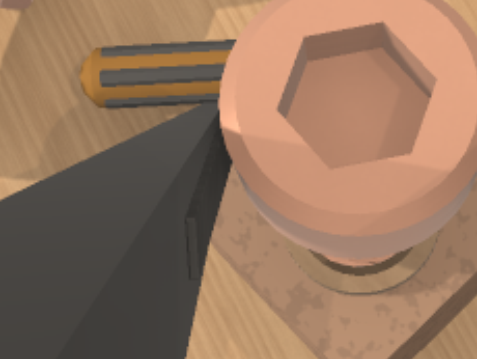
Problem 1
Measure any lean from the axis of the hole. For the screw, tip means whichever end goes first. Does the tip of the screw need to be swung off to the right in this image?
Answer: Yes.
